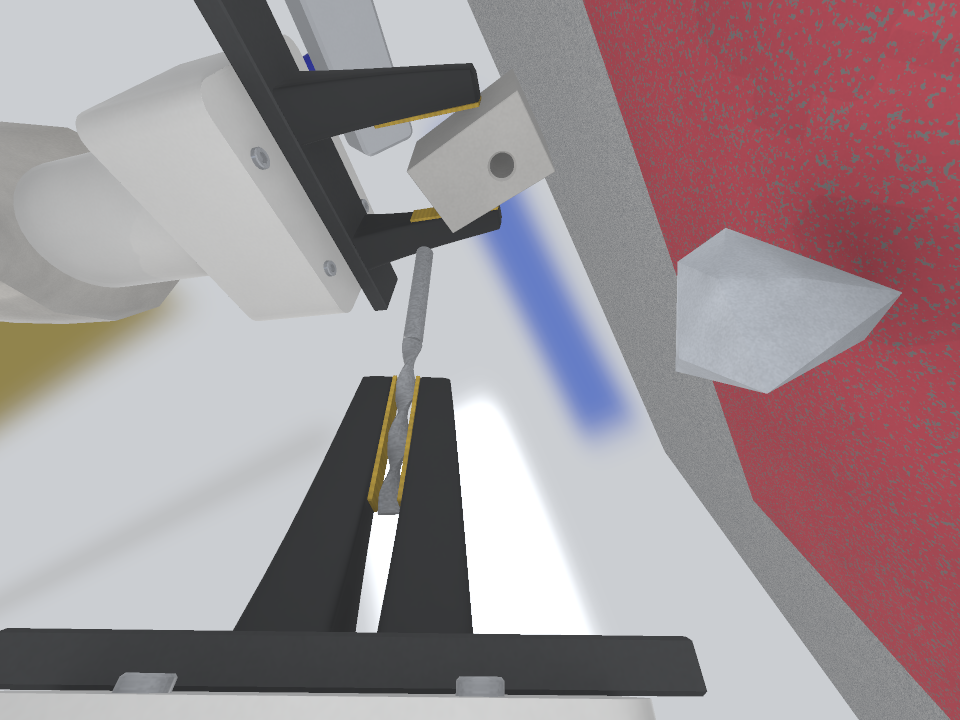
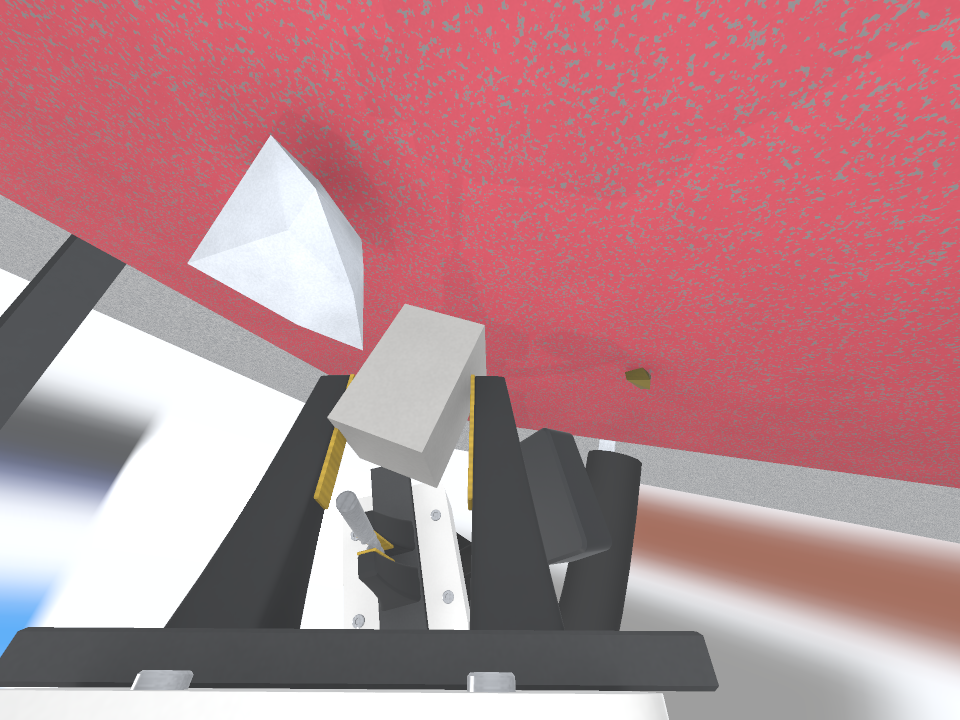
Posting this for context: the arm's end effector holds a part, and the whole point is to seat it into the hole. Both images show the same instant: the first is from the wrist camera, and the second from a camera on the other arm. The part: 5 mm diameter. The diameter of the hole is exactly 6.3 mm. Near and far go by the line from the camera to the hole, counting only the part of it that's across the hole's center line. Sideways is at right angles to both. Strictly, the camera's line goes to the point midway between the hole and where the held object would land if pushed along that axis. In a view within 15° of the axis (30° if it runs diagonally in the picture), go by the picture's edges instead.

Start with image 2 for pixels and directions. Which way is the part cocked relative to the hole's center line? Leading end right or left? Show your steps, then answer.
Leading end at (345, 500)
50 mm back along its center line: (372, 545)
If it were straight, that would be at (393, 540)
The difference has a component of 20.8 px left
At about 3.19 px/mm, that's 20.8 / 3.19 = 6.5 mm
Its tail end leans asin(6.5 / 50) = 7° that way, so its leading end points right
So: Right
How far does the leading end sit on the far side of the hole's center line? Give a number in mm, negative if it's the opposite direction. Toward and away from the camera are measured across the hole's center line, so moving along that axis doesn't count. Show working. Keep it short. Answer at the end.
Image 2: leading end at (345, 500), hole at (429, 396)
Image 1: leading end at (425, 252), hole at (502, 166)
Let g be the gap along the axis, d the offset away from image 2's camera, and s the offset to the right in image 2
s ≈ -30.0 mm
In image 2 it looks 18.0 mm out along the axis: 0.52 g - 0.82 d - 0.24 s = 18.0
In image 1 it looks 20.0 mm out along the axis: 0.36 g + 0.47 d - 0.81 s = 20.0
Solving: g = 2.9 mm, d = -11.3 mm
So: -11.3
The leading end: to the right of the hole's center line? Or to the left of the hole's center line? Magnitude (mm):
30.0 mm left
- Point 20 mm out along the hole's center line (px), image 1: (504, 203)
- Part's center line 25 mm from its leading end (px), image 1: (416, 316)
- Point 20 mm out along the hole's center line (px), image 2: (439, 428)
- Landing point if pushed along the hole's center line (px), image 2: (341, 496)
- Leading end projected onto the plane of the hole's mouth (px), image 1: (426, 246)
